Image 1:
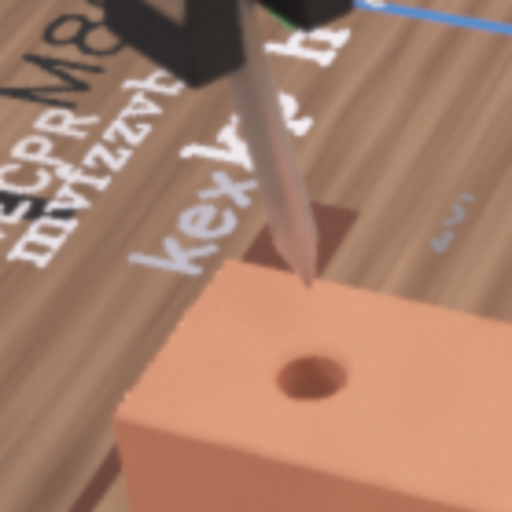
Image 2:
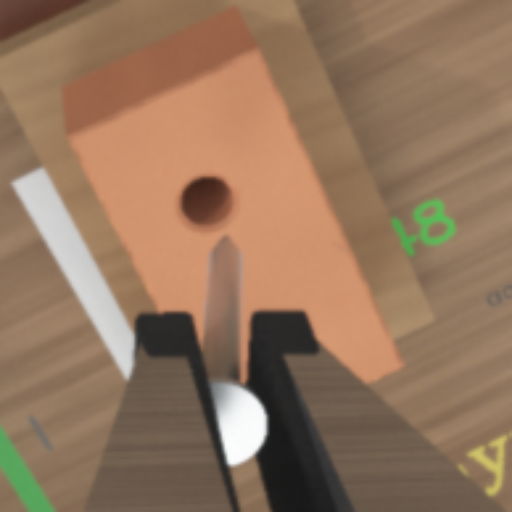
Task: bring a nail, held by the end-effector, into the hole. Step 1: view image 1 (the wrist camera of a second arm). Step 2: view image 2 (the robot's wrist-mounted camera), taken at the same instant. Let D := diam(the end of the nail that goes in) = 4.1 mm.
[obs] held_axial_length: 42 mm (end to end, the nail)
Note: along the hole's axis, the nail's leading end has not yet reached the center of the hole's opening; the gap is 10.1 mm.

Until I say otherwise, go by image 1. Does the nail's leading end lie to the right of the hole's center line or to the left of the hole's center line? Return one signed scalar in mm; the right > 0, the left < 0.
1
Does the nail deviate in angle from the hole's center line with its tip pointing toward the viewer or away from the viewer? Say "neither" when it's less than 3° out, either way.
away
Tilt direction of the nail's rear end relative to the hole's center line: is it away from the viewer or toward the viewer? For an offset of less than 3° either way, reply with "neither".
toward
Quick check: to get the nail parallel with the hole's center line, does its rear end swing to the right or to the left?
right
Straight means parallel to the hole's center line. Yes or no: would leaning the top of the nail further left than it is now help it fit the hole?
no
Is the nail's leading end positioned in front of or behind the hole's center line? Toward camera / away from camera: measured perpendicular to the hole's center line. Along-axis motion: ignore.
behind
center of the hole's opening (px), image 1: (310,372)
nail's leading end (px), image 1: (309,287)
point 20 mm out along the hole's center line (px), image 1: (292,205)
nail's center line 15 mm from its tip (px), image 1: (275,166)
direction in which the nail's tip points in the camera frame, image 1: [0.16, 0.54, 0.83]
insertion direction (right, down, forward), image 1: [0.04, 0.63, 0.78]
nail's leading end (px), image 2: (226,236)
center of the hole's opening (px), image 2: (207,203)
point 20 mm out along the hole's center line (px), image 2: (229,274)
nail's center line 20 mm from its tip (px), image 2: (223,315)
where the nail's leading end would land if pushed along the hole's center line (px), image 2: (215,203)
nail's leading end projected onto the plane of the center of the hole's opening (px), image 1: (318,368)
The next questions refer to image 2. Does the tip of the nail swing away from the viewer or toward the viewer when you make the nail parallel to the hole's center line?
toward
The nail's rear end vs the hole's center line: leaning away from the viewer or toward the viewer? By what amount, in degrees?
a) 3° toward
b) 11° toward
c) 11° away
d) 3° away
a
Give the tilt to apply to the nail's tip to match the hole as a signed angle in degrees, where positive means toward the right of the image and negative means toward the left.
-8°
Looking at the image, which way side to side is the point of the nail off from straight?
Right
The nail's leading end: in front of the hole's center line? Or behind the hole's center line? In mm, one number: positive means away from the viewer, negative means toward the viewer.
0
